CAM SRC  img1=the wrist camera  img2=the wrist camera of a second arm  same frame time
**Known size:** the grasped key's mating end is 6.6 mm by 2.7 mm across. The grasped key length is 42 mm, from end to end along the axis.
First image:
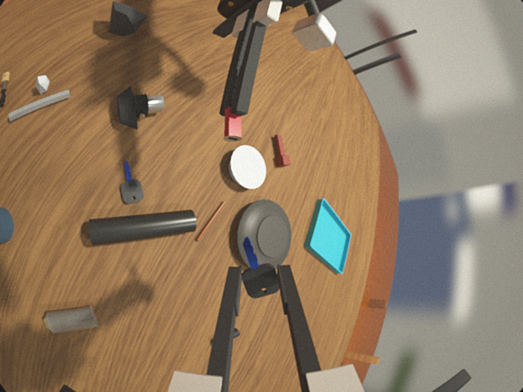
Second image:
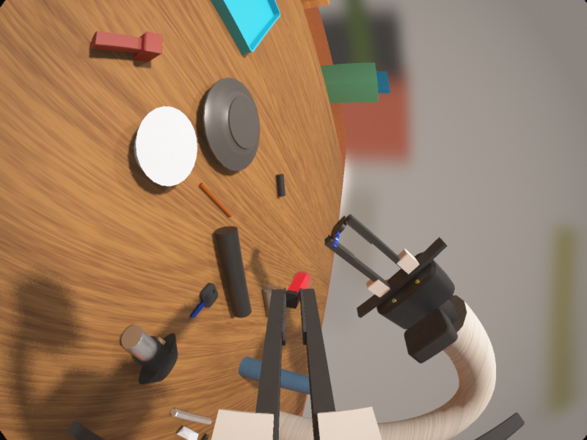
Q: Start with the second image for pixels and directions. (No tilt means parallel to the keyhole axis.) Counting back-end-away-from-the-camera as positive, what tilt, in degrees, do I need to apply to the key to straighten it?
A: 17 degrees

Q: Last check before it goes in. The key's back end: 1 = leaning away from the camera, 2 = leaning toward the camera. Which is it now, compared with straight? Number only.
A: 2

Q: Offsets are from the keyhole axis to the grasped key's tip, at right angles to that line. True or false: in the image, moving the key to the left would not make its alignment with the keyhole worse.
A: True

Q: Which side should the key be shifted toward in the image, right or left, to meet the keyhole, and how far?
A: Left, 11.7 mm

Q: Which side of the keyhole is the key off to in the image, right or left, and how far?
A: Right, 11.7 mm

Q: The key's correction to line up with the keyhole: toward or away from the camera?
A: Away

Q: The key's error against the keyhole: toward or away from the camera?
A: Toward

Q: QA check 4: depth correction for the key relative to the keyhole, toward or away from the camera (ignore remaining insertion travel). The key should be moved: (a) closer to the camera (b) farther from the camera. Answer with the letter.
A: b
